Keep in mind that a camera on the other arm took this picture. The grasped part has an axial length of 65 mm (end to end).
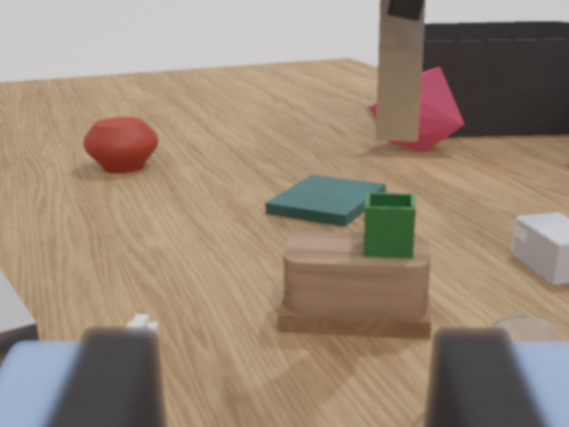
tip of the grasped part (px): (397, 134)
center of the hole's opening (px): (390, 200)
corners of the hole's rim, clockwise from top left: (370, 193), (410, 194), (411, 207), (369, 206)
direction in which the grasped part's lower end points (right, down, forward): [0.03, 0.89, 0.46]
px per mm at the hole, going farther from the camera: 0.9
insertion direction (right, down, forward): [0.02, 0.91, 0.42]
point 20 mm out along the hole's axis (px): (392, 144)
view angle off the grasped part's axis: 74°
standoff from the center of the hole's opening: 23.3 mm
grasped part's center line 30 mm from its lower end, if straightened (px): (401, 42)
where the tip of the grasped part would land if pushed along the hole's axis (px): (394, 200)
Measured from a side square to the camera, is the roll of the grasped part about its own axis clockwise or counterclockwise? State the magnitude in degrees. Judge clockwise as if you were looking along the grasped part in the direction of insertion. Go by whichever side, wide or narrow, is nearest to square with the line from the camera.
clockwise, 1°
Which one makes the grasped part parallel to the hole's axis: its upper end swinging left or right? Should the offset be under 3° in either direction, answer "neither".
neither
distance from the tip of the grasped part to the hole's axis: 1.3 mm
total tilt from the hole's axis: 3°
